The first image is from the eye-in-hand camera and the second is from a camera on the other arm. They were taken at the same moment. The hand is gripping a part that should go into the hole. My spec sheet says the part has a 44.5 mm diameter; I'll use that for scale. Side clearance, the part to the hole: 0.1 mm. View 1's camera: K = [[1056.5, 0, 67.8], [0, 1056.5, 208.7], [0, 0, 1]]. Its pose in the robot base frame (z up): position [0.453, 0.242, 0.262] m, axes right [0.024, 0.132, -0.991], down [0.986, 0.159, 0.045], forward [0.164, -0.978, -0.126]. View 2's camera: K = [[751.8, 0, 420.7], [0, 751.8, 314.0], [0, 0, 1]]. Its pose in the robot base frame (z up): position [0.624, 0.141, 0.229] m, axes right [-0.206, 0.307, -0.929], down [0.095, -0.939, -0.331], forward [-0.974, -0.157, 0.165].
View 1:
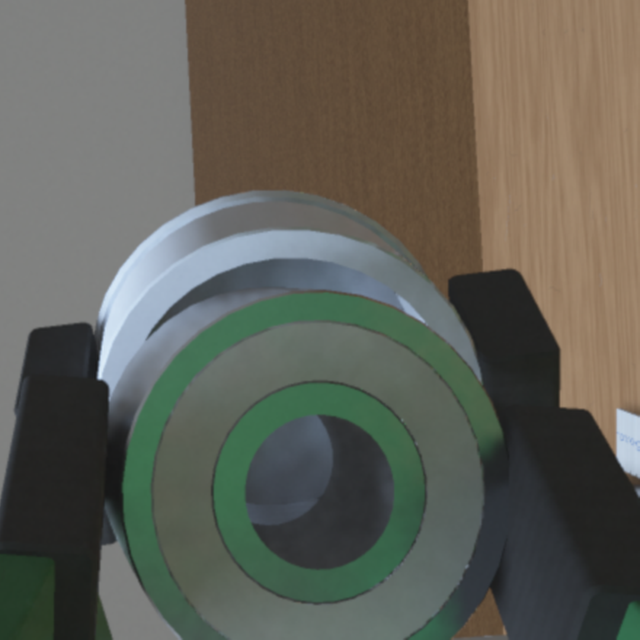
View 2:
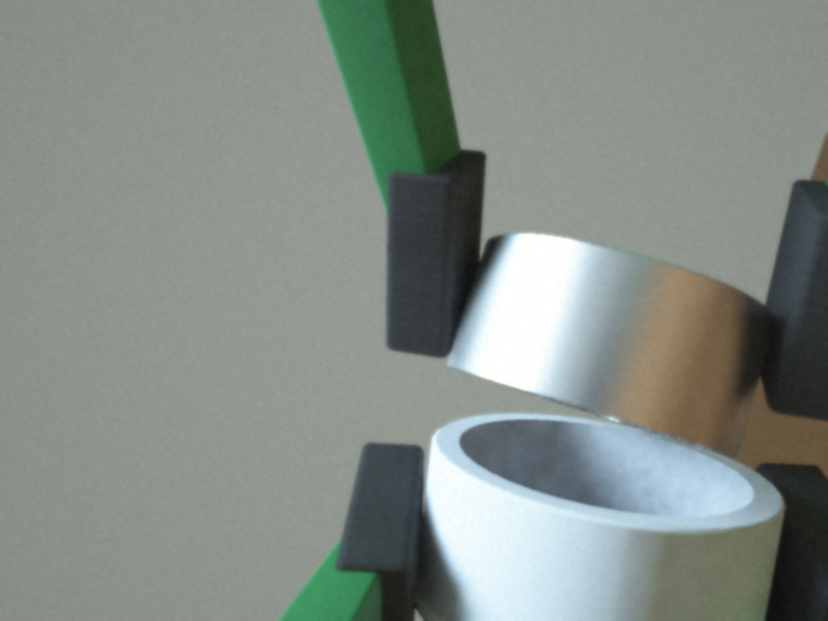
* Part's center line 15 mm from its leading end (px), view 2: (612, 317)

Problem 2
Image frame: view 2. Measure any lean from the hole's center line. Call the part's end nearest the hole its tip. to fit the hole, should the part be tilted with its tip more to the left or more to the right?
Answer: right

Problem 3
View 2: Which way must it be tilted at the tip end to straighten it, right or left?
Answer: right

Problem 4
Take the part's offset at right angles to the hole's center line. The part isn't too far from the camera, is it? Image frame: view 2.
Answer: No, it isn't.

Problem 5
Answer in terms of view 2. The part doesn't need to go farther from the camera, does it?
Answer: Yes, it does.
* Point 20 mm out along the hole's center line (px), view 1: (311, 478)
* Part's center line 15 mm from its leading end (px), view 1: (304, 481)

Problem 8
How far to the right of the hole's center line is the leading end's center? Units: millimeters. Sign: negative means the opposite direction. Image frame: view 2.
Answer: -3.4

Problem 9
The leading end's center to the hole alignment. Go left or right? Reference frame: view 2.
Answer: Right

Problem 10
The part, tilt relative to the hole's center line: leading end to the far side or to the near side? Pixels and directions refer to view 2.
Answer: Near side

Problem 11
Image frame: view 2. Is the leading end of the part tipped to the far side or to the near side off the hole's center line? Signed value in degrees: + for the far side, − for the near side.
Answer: -13
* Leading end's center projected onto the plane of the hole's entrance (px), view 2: (577, 460)
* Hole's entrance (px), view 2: (600, 459)
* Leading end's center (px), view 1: (269, 458)
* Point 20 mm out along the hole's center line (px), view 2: (618, 334)
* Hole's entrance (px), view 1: (288, 418)
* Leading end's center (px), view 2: (584, 410)
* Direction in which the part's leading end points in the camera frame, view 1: [-0.08, 0.06, 0.99]
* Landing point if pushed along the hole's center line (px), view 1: (262, 435)
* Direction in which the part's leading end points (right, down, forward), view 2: [-0.31, 0.95, -0.07]

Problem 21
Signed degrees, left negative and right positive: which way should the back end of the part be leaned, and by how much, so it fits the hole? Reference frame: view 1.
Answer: -12°

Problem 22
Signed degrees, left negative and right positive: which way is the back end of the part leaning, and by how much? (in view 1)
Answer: +12°
